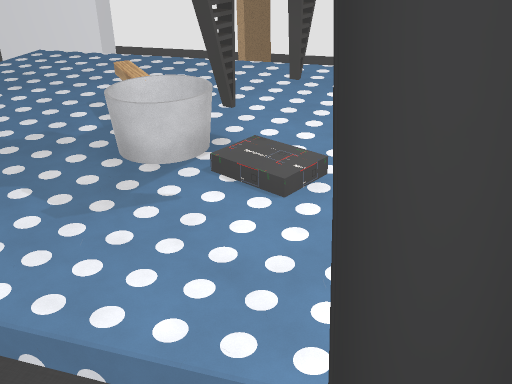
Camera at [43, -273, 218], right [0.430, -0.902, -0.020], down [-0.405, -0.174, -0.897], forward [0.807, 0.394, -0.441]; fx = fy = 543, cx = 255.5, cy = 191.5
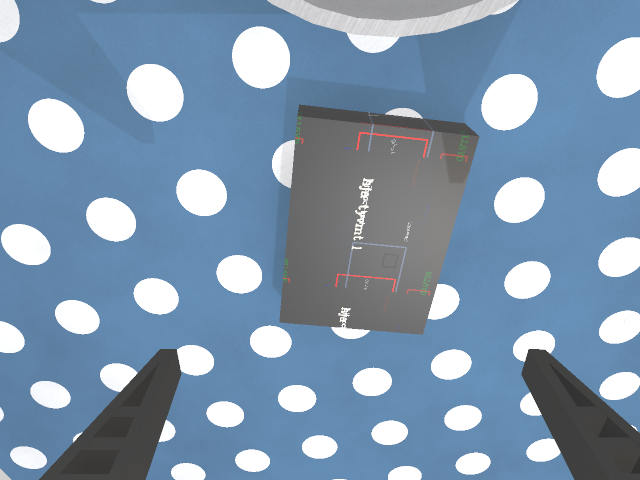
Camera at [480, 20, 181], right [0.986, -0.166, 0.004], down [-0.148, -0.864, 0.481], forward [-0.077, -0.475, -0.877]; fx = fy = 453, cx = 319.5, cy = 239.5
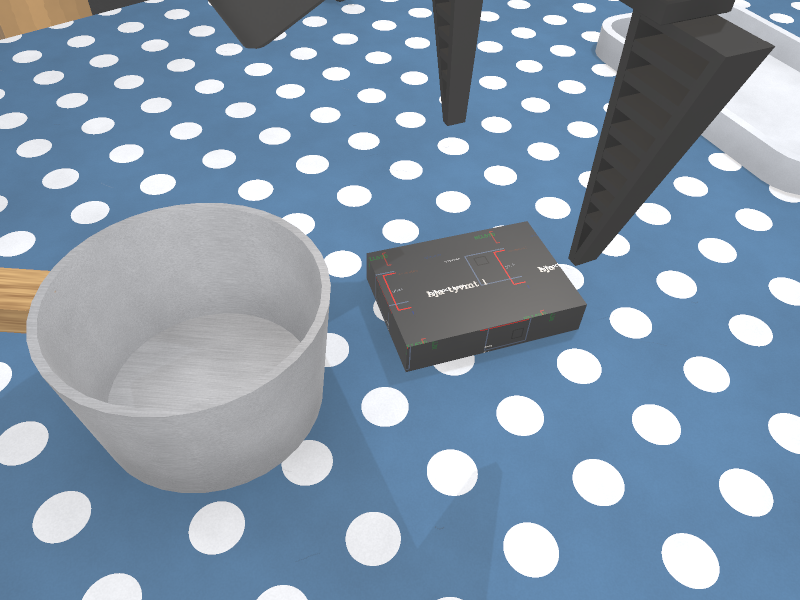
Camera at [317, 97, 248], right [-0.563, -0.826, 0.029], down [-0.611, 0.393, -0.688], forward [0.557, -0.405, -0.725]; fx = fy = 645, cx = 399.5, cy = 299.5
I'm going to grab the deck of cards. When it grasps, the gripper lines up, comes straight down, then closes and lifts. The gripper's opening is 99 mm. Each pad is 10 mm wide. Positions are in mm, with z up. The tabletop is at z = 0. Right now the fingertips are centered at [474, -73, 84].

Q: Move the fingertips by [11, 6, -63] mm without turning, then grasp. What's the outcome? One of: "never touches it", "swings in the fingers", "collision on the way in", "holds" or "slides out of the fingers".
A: never touches it

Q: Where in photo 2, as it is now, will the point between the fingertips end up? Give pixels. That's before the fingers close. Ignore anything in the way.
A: [365, 233]

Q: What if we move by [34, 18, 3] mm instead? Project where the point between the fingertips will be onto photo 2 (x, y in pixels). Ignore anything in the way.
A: [476, 300]

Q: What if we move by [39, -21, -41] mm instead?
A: [455, 313]

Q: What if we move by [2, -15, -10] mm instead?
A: [363, 374]

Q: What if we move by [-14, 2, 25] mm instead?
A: [299, 439]
